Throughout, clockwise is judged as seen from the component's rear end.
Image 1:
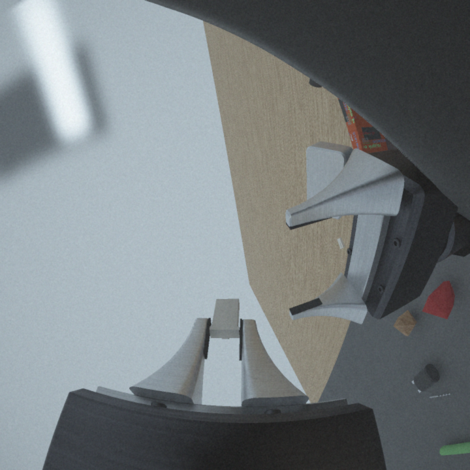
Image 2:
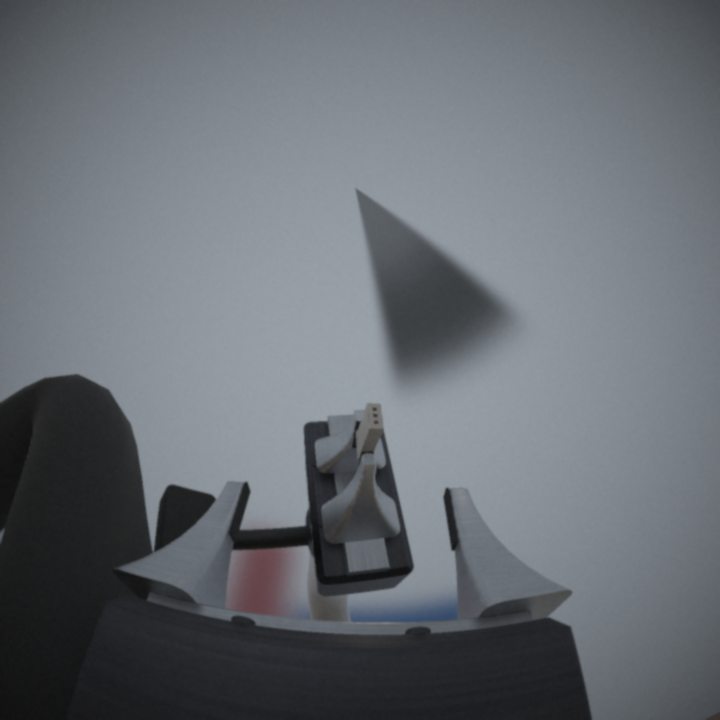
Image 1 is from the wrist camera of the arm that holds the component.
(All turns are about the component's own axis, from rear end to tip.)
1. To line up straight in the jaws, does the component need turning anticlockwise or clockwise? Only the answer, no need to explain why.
clockwise
